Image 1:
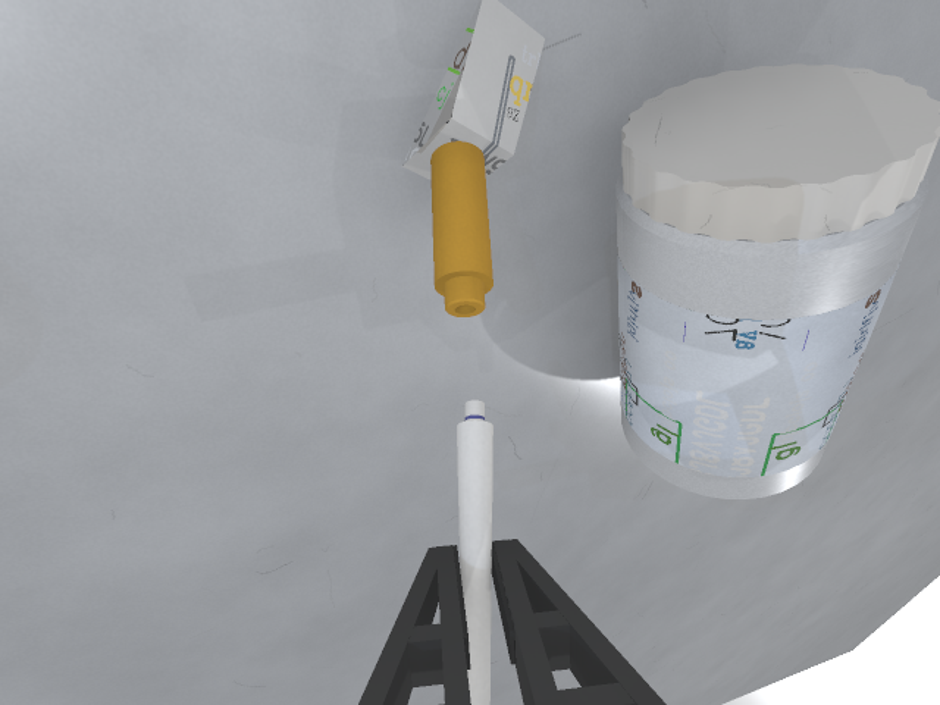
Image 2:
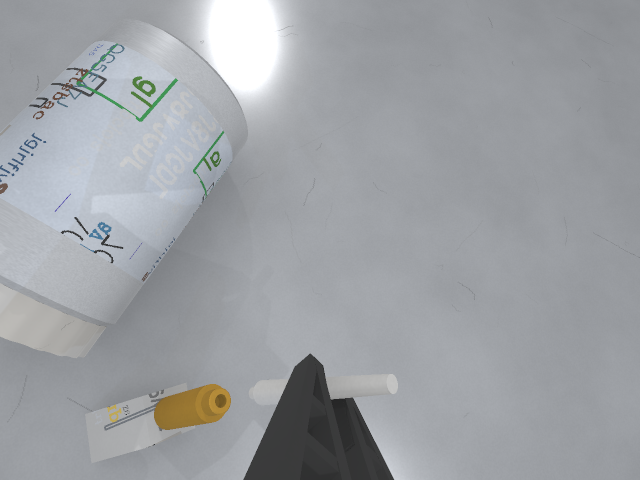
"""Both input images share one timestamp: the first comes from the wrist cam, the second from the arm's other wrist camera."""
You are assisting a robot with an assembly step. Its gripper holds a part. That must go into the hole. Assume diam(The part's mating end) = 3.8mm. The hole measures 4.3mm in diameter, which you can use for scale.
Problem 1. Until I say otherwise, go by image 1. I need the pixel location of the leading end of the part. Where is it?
[474, 403]
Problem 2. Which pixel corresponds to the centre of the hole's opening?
[465, 309]
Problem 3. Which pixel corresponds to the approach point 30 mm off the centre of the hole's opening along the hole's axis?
[472, 455]
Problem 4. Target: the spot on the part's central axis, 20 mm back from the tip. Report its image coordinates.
[475, 510]
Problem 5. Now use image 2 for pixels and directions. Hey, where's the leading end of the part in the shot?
[253, 393]
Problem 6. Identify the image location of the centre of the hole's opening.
[220, 400]
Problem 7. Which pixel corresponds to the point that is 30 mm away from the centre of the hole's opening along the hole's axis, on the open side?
[277, 388]
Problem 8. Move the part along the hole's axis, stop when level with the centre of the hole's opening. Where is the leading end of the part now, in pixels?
[217, 401]
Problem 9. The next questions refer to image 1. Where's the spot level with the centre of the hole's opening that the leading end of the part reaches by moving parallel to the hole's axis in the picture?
[469, 307]
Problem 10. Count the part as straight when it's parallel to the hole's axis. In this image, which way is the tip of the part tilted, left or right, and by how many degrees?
Right, 3 degrees
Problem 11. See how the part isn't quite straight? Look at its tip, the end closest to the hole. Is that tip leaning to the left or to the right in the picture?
Right
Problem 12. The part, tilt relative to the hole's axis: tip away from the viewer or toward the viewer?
away
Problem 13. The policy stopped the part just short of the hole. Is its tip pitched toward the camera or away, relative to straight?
Its tip is pitched away from the camera.
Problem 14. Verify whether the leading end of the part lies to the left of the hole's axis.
no
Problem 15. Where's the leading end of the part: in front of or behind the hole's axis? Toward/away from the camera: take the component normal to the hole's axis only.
in front
